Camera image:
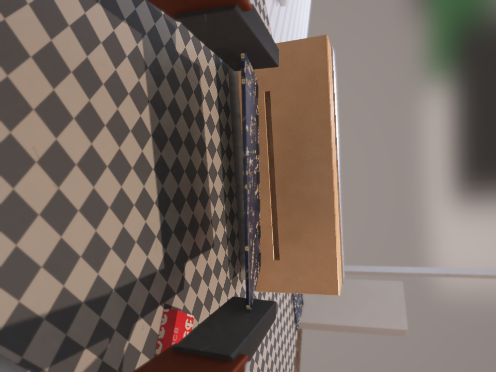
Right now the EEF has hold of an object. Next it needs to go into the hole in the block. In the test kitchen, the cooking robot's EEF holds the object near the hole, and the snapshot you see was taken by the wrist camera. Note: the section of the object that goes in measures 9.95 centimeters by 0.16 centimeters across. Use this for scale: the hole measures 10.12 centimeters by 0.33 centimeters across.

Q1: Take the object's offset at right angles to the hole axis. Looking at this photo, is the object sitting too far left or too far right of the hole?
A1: It's sitting too far left.
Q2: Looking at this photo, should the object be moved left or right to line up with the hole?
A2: It should be moved right.
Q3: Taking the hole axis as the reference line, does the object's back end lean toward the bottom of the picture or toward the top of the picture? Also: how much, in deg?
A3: 2° down
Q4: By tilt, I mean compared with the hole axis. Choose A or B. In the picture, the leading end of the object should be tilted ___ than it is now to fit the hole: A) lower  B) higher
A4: A
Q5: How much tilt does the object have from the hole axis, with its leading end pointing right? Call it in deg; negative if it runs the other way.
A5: -11
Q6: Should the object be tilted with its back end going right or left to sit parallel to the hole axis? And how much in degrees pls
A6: 11° left
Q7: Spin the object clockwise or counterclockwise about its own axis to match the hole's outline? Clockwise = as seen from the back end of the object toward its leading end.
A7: Counterclockwise
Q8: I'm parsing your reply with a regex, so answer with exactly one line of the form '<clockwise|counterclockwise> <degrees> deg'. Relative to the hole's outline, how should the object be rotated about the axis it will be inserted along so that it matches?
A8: counterclockwise 3 deg
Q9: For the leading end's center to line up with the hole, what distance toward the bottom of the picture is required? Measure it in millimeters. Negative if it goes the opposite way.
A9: 1
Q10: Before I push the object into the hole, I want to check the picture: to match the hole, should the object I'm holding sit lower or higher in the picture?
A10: lower
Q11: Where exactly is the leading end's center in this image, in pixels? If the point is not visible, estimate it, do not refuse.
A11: x=258, y=176
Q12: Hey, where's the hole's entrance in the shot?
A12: x=271, y=176
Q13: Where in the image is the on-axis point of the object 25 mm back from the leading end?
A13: x=253, y=180
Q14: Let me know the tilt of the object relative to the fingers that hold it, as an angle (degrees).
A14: 13
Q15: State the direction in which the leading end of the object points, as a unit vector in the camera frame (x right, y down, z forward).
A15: [0.11, -0.12, 0.99]
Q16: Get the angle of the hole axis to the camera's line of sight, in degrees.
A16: 14
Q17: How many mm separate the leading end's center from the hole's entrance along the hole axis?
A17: Hard to tell when looking along the axis: roughly 7 to 30 mm. A side view would settle it.
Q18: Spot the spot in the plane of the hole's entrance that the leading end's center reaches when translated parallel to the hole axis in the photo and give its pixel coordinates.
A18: x=269, y=174
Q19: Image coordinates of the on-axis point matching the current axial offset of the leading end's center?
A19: x=261, y=178
